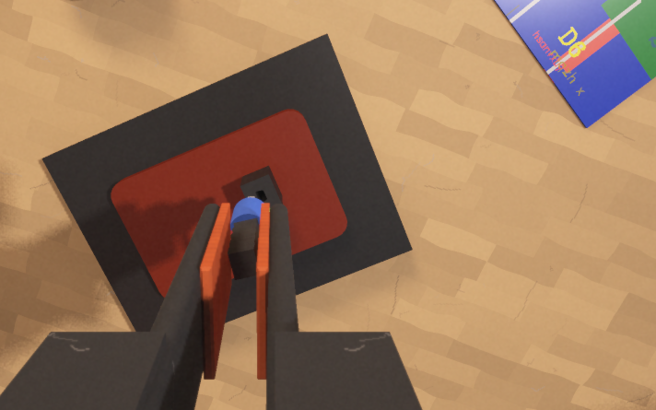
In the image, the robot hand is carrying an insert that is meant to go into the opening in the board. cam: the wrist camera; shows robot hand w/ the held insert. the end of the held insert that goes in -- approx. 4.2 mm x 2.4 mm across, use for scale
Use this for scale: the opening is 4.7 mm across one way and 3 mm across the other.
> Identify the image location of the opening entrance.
(261, 196)
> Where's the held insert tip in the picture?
(252, 201)
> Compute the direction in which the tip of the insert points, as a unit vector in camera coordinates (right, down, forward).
[0.00, -0.20, 0.98]
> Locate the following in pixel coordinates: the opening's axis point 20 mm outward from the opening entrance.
(260, 215)
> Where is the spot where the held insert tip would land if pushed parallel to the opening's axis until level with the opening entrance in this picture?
(254, 189)
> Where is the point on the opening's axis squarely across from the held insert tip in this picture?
(260, 208)
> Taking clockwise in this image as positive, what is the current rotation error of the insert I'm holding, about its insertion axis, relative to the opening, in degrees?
+10°
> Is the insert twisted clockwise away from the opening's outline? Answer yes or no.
Yes
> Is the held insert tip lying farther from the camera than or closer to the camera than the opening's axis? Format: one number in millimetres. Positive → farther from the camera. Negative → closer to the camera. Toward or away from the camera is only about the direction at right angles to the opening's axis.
-2.1
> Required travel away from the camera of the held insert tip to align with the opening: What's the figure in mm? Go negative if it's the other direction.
2.1
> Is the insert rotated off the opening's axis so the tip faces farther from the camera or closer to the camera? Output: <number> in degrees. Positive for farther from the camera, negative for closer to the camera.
0
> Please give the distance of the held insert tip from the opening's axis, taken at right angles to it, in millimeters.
3.5 mm
